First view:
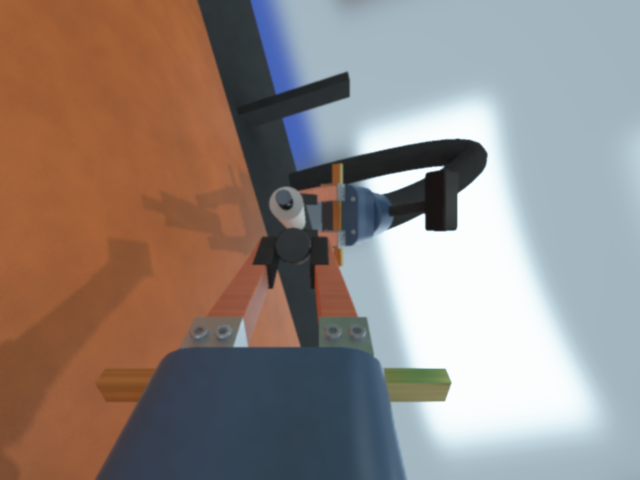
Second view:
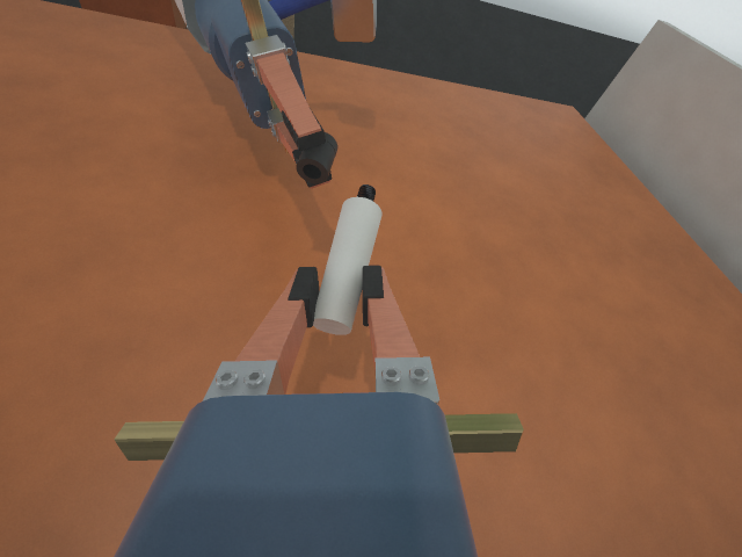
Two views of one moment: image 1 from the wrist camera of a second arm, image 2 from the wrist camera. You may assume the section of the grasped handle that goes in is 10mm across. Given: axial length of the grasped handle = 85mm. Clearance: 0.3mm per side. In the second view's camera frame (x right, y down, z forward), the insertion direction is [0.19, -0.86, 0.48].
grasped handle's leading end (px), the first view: (283, 197)
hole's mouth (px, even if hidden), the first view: (296, 249)
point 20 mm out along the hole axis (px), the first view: (298, 251)
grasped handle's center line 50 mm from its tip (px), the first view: (291, 213)
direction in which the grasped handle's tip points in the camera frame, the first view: [0.00, -0.11, -0.99]
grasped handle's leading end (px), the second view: (367, 190)
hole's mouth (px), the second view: (312, 171)
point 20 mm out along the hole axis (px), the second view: (301, 198)
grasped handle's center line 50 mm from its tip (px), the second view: (348, 263)
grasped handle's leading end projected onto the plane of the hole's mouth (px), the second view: (367, 189)
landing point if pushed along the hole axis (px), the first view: (283, 196)
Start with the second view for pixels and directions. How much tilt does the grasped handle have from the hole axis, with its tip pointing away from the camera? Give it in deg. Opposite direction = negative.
0.0
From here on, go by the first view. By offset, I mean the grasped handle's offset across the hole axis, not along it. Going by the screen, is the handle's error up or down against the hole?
The error is up on the screen.
